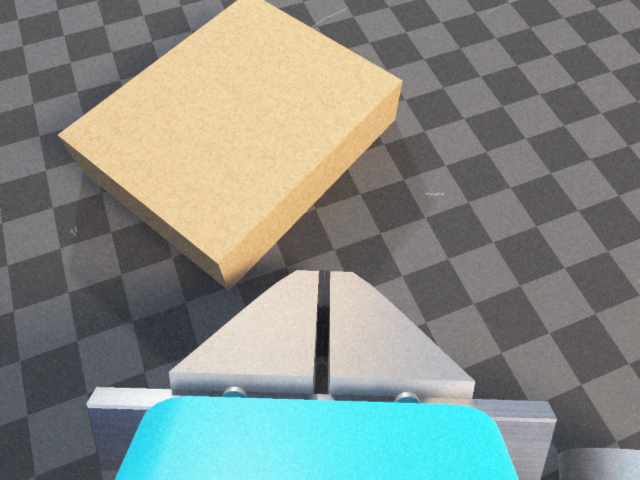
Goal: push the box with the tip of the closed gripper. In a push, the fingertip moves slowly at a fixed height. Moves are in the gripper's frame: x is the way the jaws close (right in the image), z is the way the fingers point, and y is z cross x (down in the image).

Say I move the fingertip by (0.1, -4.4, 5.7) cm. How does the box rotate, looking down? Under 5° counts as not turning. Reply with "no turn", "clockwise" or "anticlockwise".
anticlockwise

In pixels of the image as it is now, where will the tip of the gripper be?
(330, 116)
